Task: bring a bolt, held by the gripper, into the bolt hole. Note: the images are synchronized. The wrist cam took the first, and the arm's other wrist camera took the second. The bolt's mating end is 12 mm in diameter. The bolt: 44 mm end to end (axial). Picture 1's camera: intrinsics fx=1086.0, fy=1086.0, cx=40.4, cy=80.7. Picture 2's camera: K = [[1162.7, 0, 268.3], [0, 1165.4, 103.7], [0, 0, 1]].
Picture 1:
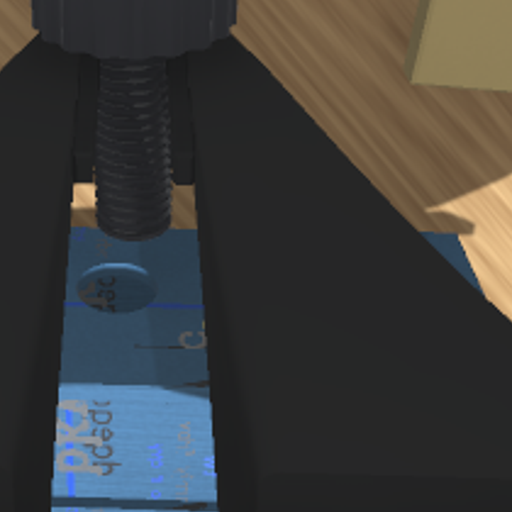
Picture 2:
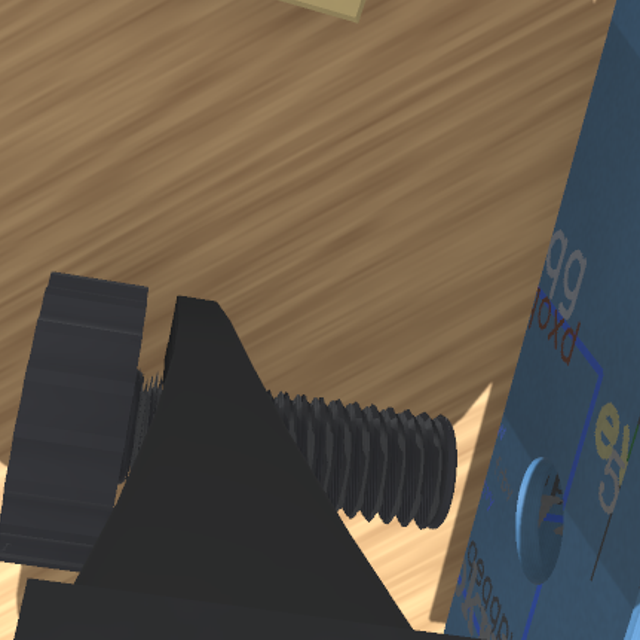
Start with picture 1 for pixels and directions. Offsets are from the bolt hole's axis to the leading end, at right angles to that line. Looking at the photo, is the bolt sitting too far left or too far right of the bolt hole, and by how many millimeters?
Too far right, 2.6 mm
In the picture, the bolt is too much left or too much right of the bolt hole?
Too much right
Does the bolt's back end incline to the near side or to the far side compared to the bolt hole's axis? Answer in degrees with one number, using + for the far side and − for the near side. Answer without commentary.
1.5
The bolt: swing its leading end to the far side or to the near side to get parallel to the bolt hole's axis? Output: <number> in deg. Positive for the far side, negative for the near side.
1.5
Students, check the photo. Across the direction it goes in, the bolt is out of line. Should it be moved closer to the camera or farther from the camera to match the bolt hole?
Closer
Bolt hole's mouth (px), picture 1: [116, 287]
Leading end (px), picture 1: [133, 222]
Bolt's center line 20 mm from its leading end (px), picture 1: [133, 106]
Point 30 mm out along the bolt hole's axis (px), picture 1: [116, 120]
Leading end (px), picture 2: [441, 472]
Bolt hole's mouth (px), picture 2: [538, 519]
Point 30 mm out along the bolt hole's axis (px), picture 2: [262, 482]
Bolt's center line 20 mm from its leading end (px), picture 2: [256, 445]
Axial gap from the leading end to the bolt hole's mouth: 10.9 mm
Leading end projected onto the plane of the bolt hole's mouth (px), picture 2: [538, 486]
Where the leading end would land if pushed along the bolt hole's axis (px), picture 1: [133, 279]
